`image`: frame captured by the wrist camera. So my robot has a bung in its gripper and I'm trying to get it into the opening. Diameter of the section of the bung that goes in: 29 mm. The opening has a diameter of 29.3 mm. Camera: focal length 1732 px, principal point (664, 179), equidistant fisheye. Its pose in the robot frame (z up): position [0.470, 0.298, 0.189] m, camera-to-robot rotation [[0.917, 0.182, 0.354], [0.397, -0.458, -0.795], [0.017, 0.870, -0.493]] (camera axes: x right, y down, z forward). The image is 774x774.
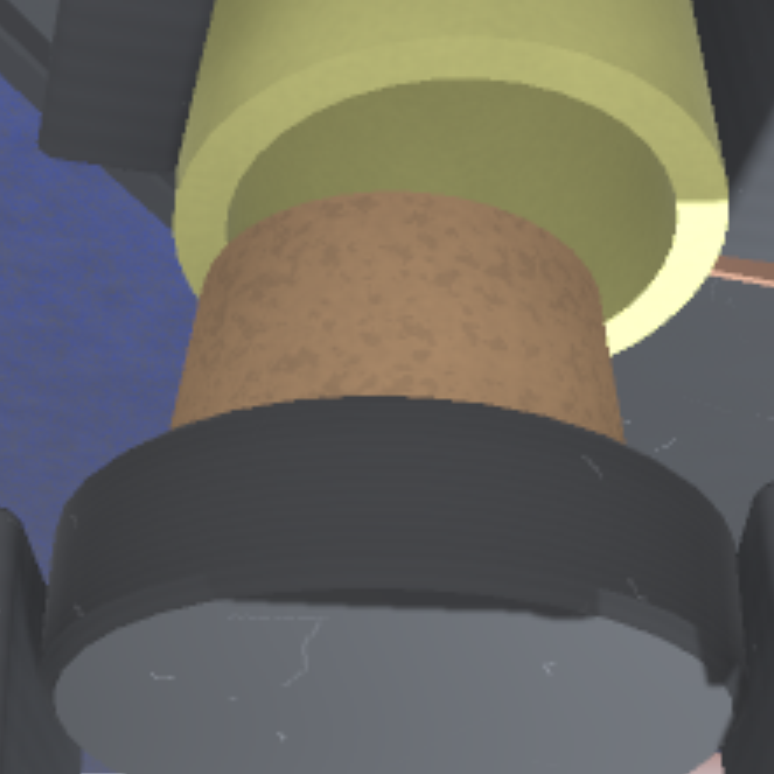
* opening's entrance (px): (452, 237)
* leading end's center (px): (401, 317)
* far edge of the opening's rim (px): (456, 367)
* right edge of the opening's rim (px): (676, 226)
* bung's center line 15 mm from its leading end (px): (396, 520)
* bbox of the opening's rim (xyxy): [226, 79, 677, 367]
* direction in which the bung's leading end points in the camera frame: [-0.06, -0.78, 0.63]
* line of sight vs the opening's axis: 51°
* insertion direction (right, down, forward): [-0.13, -0.75, 0.65]
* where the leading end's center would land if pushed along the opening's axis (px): (399, 281)
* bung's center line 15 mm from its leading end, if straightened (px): (410, 516)

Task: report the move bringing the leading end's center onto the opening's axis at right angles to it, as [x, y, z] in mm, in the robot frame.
[2.0, 5.1, -1.2]

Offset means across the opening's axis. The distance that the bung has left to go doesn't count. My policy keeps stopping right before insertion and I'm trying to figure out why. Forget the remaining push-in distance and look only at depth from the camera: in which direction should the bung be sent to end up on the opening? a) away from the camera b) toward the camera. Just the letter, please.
b

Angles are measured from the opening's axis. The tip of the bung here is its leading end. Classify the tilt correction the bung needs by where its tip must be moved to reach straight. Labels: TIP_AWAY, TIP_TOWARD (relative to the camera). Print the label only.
TIP_AWAY

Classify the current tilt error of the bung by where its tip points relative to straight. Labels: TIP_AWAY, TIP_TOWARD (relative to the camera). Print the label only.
TIP_TOWARD

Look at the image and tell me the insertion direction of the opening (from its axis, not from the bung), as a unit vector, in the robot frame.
[-0.02, -0.22, -0.98]
